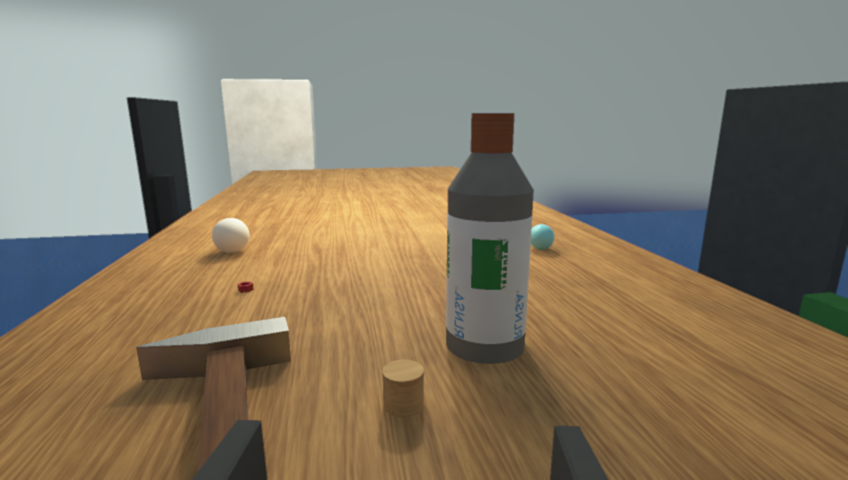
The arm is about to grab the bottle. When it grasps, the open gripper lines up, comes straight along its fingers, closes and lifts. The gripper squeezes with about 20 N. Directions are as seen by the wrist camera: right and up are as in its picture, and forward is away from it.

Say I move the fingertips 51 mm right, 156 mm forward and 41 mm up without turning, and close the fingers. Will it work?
No.
